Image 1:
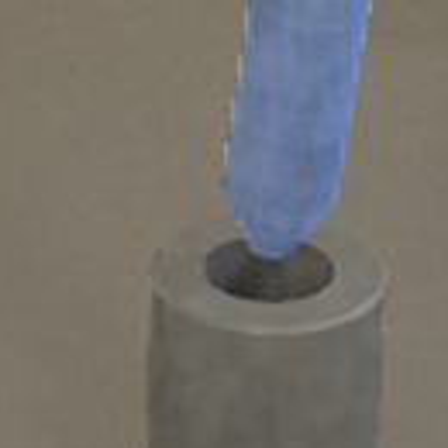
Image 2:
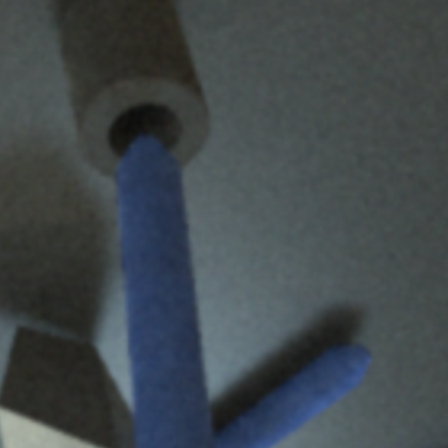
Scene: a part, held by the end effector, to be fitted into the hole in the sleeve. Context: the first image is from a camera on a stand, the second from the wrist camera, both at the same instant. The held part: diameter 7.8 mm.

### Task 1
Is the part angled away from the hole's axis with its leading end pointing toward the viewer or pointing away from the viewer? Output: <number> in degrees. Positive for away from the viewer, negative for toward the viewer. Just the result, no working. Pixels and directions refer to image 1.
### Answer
6
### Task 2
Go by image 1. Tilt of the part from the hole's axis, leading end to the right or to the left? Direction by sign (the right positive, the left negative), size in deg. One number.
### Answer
-6
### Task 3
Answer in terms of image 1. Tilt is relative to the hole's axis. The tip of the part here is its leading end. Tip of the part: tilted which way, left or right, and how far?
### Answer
6° to the left
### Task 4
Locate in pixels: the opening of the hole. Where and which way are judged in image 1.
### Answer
(268, 269)
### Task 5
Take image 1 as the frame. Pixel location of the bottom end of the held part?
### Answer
(269, 245)
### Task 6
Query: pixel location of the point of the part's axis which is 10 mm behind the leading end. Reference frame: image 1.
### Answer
(290, 119)
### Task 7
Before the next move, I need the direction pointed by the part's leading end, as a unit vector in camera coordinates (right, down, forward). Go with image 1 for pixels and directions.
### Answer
[-0.16, 0.74, 0.66]
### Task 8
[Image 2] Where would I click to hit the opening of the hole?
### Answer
(144, 133)
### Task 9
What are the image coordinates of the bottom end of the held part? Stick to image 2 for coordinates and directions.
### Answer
(145, 144)
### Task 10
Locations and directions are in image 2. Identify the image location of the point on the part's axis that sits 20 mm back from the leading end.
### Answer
(158, 275)
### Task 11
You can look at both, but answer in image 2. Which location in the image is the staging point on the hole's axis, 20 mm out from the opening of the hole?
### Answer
(173, 247)
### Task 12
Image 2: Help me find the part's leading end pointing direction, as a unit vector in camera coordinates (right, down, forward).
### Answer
[-0.03, -0.81, 0.59]
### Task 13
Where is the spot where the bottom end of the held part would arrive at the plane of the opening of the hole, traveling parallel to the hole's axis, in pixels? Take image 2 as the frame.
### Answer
(143, 134)
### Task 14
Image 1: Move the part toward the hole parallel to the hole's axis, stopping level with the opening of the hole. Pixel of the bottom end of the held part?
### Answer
(268, 270)
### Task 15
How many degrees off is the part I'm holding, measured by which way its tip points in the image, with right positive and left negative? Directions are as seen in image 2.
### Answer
6°
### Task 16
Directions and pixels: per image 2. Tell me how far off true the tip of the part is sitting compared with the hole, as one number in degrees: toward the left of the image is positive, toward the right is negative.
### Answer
-6°
